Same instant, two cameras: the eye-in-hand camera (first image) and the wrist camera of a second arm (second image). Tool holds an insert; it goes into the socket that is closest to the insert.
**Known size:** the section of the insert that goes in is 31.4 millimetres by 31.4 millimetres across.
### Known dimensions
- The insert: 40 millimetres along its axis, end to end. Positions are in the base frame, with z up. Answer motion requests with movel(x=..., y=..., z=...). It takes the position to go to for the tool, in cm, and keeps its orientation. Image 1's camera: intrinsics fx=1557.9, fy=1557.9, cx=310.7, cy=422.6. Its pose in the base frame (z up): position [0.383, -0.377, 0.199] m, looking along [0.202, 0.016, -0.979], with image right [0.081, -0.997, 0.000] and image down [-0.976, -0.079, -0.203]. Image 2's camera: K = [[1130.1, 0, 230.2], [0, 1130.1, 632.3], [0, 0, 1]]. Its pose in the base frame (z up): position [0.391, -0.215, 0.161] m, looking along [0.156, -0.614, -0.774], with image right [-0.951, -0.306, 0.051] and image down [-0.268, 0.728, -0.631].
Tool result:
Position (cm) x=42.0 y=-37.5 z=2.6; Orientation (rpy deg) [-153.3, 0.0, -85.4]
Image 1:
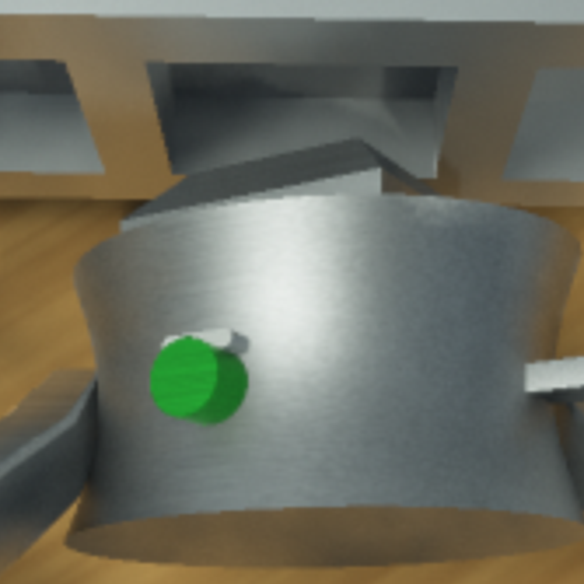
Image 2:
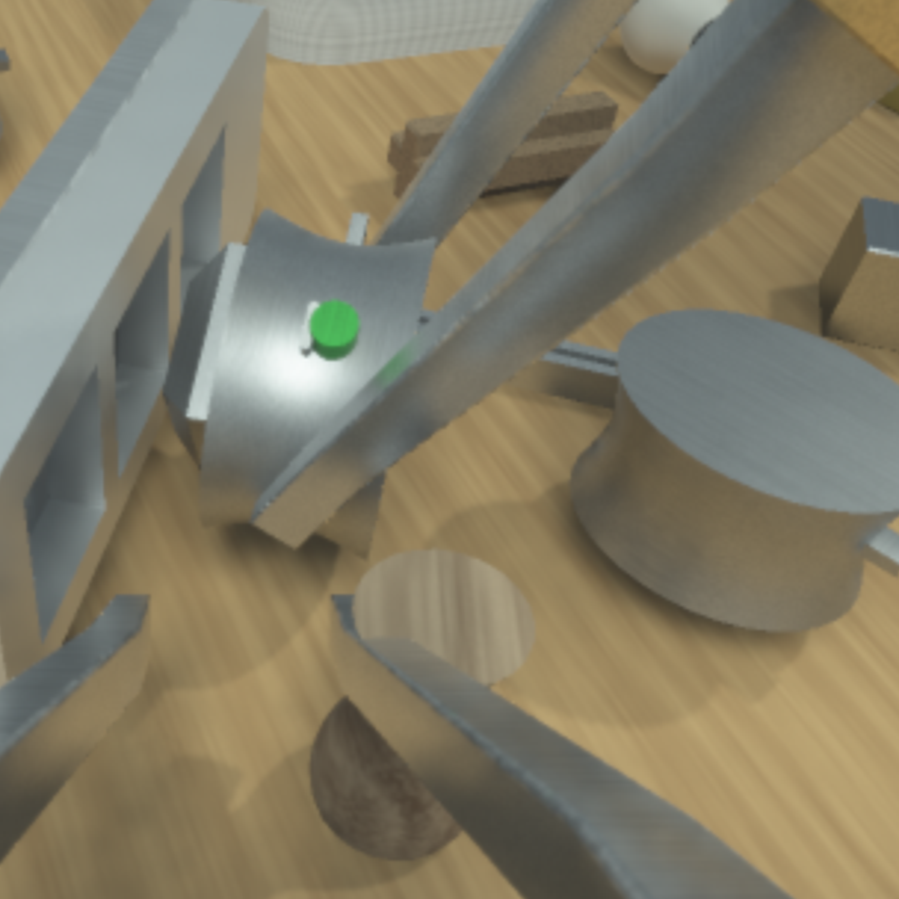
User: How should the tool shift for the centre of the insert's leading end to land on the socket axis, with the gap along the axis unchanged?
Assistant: movel(x=42.0, y=-37.3, z=2.7)
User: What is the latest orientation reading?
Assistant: [-153.3, 0.0, -85.4]
